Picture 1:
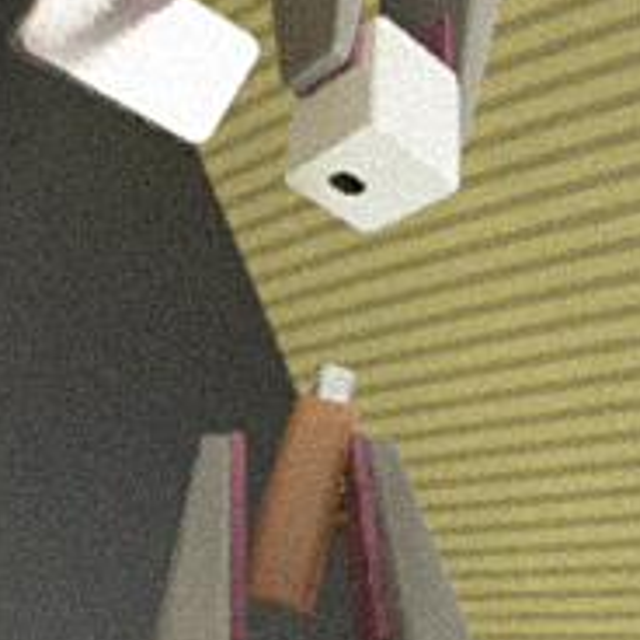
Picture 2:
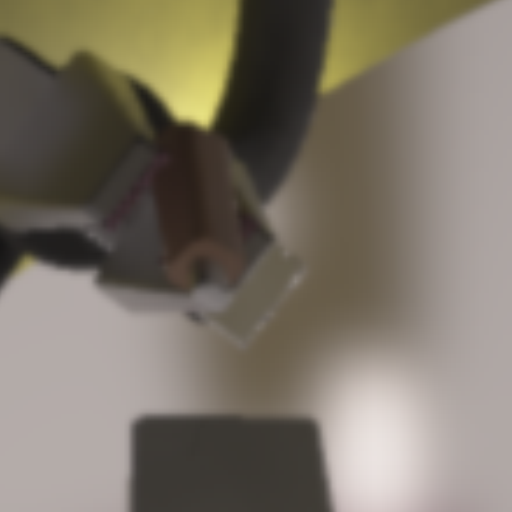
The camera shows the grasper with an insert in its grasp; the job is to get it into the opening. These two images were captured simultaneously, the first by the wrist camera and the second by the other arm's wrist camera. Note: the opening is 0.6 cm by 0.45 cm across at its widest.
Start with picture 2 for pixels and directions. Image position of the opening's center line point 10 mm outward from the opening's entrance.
[201, 406]
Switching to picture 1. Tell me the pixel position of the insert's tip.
[336, 371]
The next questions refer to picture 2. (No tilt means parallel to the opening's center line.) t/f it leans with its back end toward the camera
true
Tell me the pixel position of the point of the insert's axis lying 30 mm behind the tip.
[188, 158]
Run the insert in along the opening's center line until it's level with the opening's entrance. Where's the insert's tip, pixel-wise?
[222, 461]
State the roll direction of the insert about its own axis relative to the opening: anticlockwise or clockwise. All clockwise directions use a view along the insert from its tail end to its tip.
anticlockwise
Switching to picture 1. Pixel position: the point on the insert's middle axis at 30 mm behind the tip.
[276, 587]
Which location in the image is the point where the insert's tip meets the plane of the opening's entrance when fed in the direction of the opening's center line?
[352, 192]
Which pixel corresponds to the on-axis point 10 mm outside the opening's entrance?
[342, 238]
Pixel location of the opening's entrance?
[347, 184]
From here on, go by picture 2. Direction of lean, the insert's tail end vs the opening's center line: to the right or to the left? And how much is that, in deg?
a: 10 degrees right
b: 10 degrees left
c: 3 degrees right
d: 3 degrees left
d
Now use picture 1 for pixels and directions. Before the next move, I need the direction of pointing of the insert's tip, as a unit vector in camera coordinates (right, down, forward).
[0.28, -0.94, 0.21]
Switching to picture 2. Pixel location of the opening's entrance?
[204, 467]
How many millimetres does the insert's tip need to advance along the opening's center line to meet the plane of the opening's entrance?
30 mm
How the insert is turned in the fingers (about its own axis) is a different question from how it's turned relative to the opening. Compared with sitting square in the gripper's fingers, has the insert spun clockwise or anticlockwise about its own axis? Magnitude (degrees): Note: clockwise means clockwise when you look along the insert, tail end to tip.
Can't tell exactly from this view: somewhere between 22 degrees clockwise and 6 degrees anticlockwise. A closer look or another angle would help.
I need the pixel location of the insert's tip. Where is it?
[210, 298]
